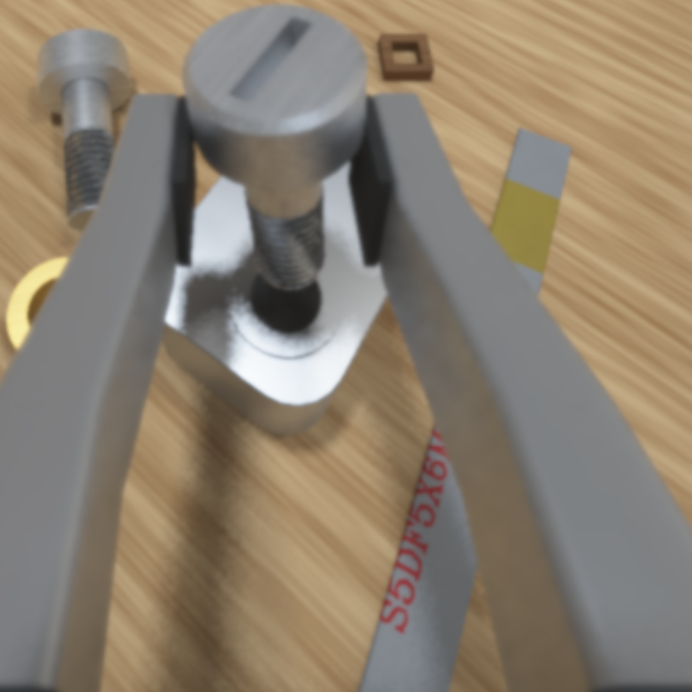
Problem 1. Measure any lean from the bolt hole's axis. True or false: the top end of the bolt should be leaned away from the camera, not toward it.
False
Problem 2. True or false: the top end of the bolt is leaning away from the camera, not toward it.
True
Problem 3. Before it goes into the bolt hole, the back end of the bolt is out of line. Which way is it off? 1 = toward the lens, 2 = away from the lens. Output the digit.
2
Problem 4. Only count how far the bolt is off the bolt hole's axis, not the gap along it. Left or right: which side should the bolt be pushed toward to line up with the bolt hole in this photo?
right
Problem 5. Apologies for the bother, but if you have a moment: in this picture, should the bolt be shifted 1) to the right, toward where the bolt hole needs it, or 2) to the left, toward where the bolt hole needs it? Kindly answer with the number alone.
1
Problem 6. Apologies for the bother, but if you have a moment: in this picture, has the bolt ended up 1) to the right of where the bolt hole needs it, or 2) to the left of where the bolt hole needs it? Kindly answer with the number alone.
2
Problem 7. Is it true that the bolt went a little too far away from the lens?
Yes
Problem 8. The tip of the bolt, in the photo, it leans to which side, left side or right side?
right
